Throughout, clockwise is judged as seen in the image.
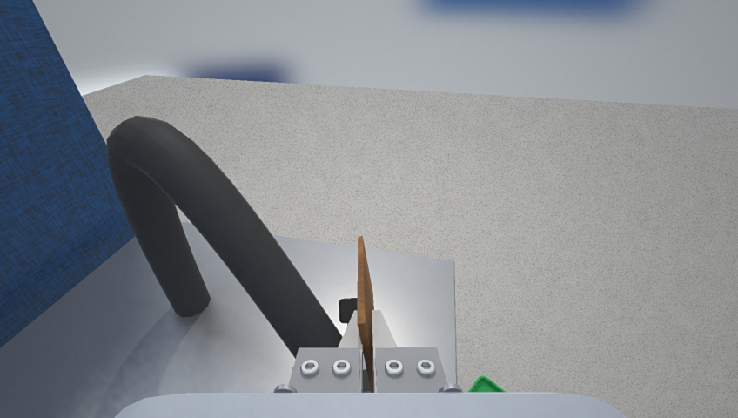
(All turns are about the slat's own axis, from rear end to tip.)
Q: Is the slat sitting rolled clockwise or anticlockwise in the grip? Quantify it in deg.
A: 9 degrees anticlockwise
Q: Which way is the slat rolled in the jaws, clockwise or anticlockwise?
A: anticlockwise
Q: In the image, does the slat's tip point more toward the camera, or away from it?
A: away
